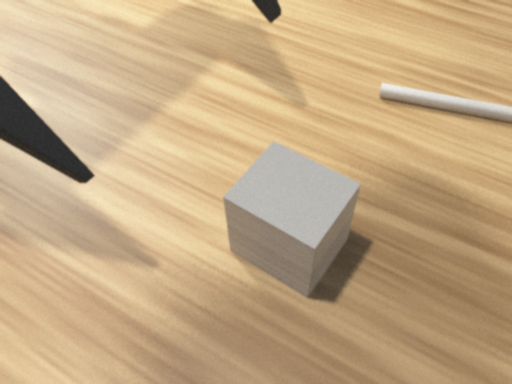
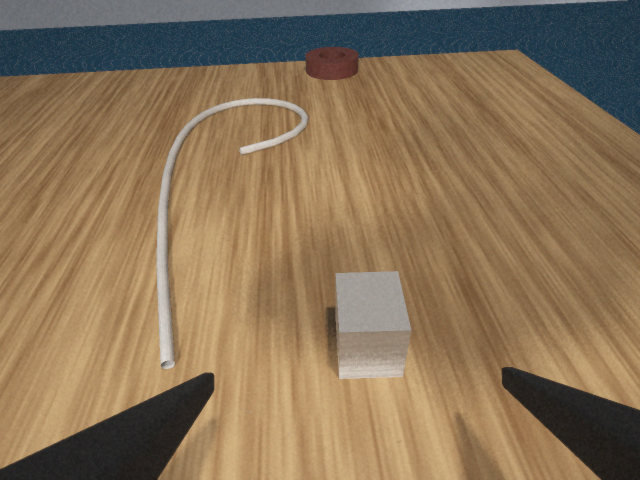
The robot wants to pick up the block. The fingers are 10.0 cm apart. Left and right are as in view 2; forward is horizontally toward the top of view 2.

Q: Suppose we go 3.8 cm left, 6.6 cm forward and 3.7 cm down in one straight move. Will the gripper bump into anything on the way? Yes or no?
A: Yes
